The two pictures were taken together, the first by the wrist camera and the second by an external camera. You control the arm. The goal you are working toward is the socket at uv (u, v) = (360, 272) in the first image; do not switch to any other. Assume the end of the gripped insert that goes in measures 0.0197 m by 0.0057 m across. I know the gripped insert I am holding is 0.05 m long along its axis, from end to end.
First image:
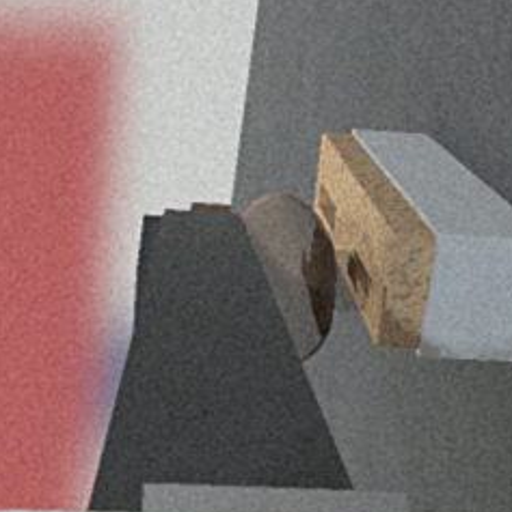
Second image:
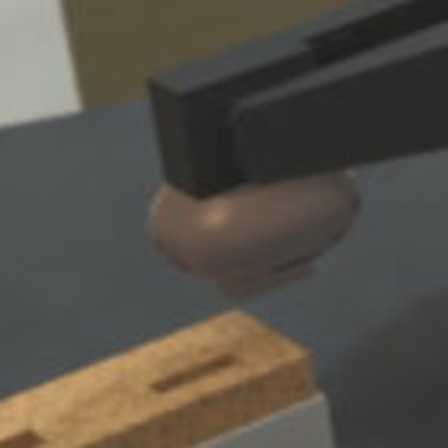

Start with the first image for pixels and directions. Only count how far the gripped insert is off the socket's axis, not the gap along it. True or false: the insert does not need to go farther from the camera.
False

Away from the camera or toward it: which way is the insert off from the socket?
toward

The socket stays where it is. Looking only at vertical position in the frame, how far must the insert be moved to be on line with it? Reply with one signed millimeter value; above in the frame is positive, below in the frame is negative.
+2 mm

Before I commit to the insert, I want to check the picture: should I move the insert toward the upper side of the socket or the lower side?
Move it toward the upper side in the picture.

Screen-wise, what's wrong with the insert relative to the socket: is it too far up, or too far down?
It's too far down on the screen.
